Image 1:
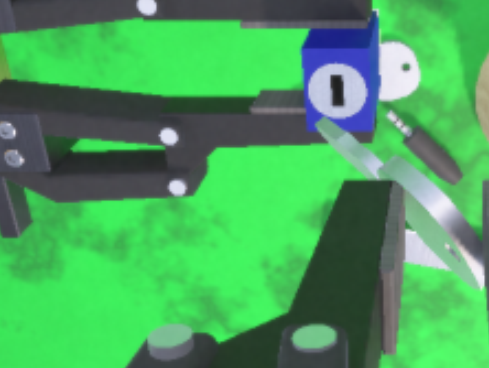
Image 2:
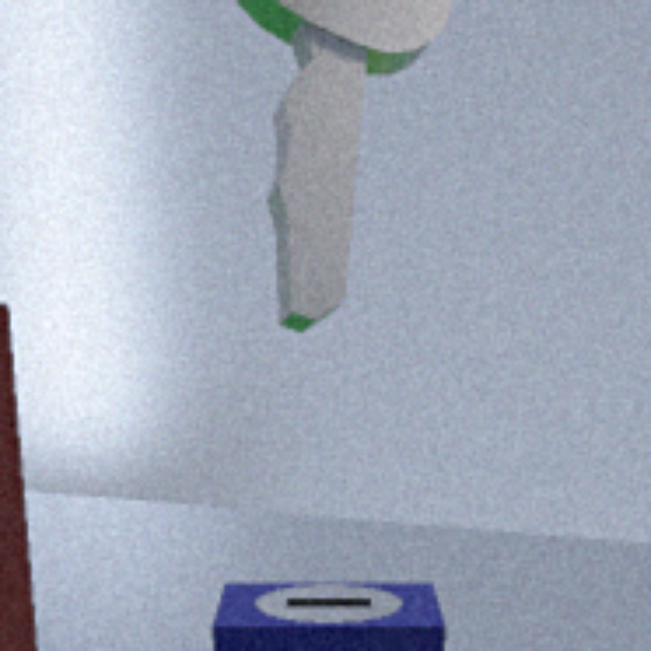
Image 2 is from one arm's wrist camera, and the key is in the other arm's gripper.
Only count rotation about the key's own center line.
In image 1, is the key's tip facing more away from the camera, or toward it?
away

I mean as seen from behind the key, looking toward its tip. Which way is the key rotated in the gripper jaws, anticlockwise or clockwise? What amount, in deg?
25° anticlockwise

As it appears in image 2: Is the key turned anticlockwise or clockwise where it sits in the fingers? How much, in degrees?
25° clockwise

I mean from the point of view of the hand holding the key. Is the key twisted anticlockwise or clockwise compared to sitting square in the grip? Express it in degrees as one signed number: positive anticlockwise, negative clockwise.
25

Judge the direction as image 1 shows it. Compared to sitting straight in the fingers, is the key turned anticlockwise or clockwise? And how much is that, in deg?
25° anticlockwise
